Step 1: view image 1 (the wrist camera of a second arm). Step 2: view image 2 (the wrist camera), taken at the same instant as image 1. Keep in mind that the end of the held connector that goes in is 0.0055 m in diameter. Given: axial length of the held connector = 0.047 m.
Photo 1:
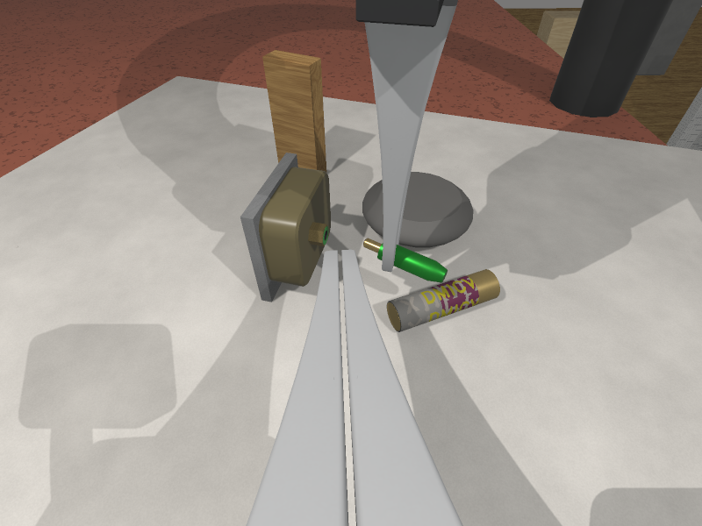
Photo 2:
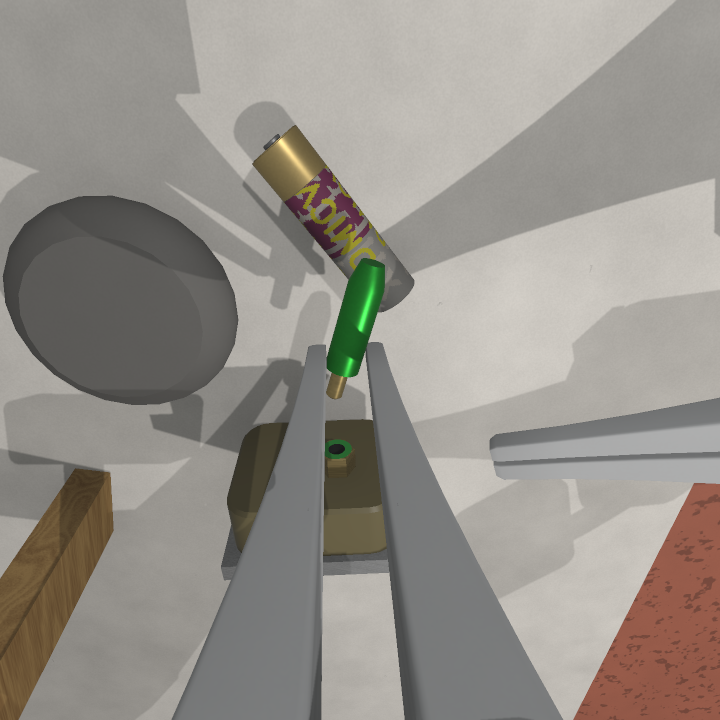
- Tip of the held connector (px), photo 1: (364, 242)
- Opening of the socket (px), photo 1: (325, 235)
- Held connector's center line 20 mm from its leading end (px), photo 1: (397, 256)
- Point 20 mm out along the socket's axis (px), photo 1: (360, 241)
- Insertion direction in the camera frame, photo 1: [-0.97, -0.17, 0.17]
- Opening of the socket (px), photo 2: (336, 449)
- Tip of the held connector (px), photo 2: (333, 396)
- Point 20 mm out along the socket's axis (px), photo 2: (333, 402)
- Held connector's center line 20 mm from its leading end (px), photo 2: (349, 343)
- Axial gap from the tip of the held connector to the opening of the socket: 22.5 mm
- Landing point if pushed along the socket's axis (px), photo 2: (336, 448)
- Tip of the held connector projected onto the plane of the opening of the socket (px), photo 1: (325, 235)

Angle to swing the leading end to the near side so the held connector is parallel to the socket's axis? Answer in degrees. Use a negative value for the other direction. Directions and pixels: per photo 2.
-1

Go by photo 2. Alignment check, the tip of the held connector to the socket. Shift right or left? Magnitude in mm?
0.0 mm

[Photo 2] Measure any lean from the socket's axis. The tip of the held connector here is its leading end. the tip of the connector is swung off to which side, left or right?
left

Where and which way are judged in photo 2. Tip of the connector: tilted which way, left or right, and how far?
17° to the left

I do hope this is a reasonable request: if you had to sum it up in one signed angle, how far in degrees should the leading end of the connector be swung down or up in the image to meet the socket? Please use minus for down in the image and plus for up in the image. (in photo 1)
-13°

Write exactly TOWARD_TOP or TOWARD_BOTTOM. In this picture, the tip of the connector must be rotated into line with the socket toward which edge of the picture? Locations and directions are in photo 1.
TOWARD_BOTTOM
